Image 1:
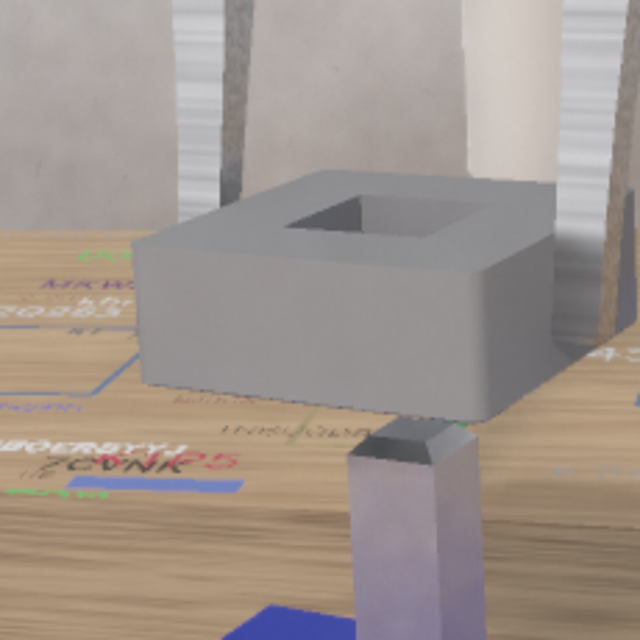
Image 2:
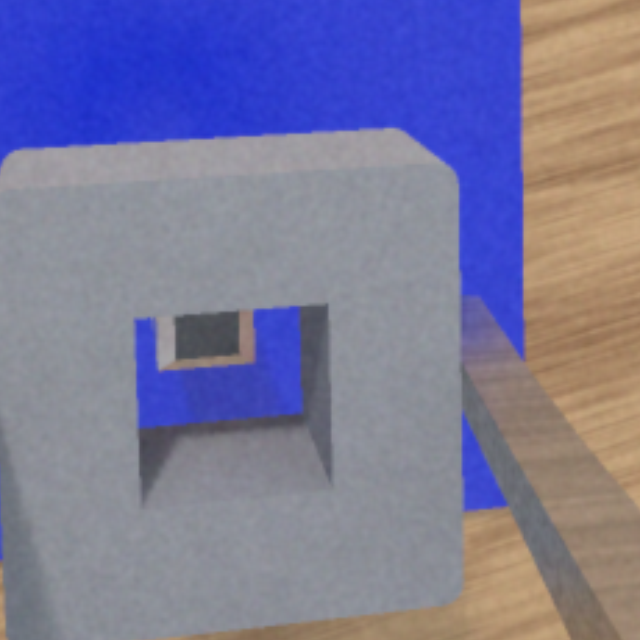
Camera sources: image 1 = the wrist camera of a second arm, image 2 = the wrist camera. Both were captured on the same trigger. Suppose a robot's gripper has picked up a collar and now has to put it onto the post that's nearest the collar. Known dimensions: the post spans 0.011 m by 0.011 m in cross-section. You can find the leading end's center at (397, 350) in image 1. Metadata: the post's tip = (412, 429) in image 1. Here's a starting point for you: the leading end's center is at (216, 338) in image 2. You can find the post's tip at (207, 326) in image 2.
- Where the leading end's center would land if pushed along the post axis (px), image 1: (401, 435)
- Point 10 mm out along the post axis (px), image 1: (407, 343)
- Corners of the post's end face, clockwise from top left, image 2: (173, 296), (238, 292), (240, 354), (175, 360)
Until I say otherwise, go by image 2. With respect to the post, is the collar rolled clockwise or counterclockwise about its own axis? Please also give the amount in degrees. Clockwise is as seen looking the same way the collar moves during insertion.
0.0 deg
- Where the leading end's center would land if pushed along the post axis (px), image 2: (206, 304)
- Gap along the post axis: 10 mm
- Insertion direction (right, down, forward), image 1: [0.05, 0.98, 0.18]
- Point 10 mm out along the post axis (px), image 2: (216, 362)
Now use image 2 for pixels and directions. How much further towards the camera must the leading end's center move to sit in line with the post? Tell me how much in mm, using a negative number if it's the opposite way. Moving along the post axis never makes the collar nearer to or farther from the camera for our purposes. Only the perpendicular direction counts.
-2
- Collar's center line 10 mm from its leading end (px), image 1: (392, 263)
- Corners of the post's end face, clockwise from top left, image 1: (368, 435), (399, 416), (454, 423), (425, 442)
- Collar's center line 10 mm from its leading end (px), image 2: (228, 380)
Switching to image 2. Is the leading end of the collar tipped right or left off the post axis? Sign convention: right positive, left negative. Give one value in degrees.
0.0
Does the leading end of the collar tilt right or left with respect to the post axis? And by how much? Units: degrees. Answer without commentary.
0.0 deg
